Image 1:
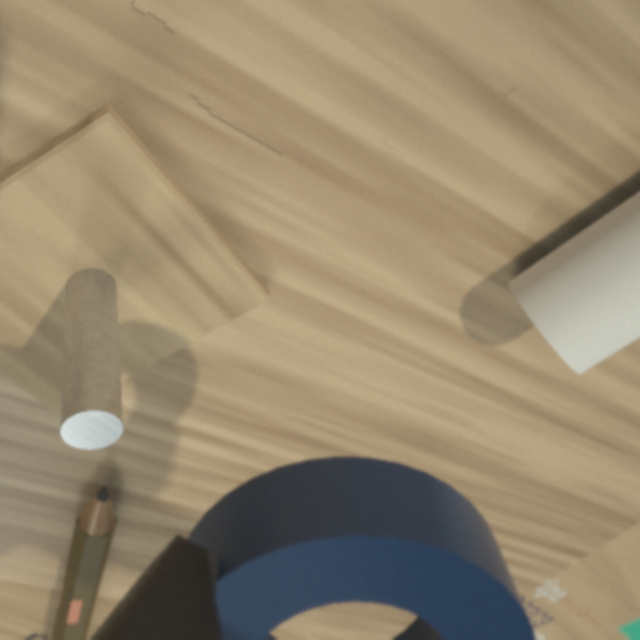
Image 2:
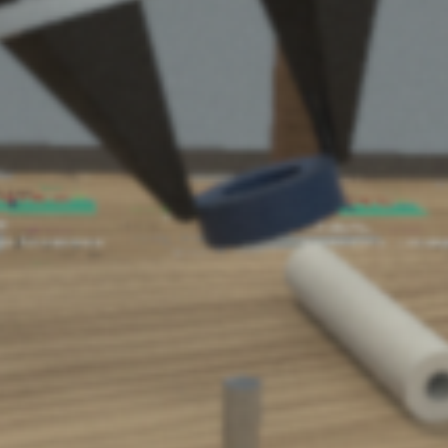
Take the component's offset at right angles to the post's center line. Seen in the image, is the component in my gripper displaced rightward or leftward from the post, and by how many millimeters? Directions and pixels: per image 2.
Rightward, 6.2 mm
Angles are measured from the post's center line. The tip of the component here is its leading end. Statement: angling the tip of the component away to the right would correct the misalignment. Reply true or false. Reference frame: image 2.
false
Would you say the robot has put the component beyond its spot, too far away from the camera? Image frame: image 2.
Yes
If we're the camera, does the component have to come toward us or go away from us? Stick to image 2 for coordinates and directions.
toward us
